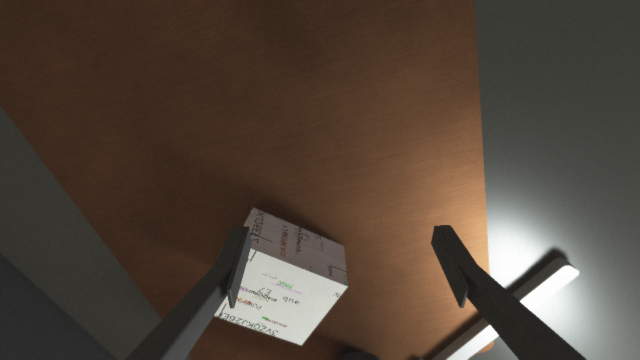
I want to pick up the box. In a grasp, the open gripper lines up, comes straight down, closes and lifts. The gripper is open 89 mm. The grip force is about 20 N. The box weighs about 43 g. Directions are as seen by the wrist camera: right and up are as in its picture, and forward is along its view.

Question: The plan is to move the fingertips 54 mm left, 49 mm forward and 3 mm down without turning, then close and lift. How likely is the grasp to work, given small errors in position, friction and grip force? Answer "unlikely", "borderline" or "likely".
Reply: unlikely

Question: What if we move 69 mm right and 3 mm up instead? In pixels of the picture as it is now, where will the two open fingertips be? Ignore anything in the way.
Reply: [390, 227] and [572, 227]

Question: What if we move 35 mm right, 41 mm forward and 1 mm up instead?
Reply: [322, 222] and [467, 222]

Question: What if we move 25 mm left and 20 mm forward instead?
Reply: [213, 229] and [374, 228]

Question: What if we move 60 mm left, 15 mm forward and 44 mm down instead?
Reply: [144, 312] and [310, 311]

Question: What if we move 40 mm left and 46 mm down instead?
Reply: [169, 328] and [350, 327]

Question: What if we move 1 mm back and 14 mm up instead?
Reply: [250, 206] and [432, 205]

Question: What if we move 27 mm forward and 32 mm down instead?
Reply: [260, 283] and [416, 282]

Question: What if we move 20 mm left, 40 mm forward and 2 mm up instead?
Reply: [231, 221] and [377, 221]
